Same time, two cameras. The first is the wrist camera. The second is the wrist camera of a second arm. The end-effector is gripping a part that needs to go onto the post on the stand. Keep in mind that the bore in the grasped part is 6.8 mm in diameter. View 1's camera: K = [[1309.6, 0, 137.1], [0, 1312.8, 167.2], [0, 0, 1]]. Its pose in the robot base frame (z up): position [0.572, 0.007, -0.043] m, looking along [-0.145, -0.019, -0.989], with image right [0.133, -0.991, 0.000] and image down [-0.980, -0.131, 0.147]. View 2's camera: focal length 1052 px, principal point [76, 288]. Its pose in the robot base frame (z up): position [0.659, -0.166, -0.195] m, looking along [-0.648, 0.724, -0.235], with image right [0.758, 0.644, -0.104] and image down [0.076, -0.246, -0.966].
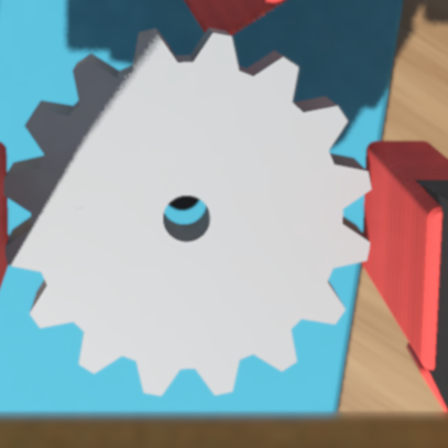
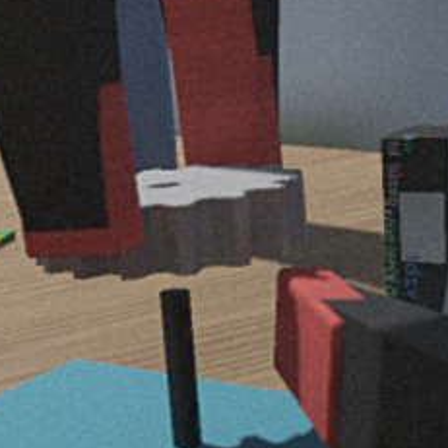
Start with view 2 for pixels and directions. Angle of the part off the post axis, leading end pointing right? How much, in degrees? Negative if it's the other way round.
+1

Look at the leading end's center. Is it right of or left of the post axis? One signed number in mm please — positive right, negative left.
-0.1

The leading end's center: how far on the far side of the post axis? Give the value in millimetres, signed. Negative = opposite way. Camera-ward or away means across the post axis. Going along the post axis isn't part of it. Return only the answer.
+0.1
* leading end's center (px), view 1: [184, 202]
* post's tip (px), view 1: [182, 191]
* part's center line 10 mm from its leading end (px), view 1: [186, 215]
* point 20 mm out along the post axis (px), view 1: [187, 215]
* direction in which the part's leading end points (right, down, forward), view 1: [0.00, -0.16, 0.99]
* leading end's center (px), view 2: [170, 247]
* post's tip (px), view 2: [174, 291]
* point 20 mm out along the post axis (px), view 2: [166, 191]
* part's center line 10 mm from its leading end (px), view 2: [165, 197]
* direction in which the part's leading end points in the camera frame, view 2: [0.12, 0.97, 0.22]
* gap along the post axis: 8.8 mm
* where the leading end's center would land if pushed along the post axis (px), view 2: [174, 291]
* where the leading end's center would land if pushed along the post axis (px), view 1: [182, 192]

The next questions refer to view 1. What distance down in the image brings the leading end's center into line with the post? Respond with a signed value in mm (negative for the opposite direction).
-0.1
